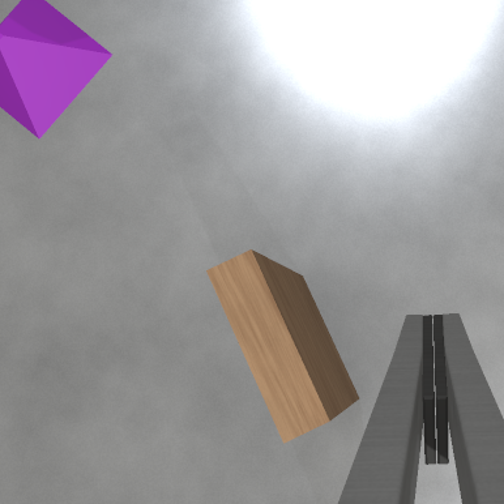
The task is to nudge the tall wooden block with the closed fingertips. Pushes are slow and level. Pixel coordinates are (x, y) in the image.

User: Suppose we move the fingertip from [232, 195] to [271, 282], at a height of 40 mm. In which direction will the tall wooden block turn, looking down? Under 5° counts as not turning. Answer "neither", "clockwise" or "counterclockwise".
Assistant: neither
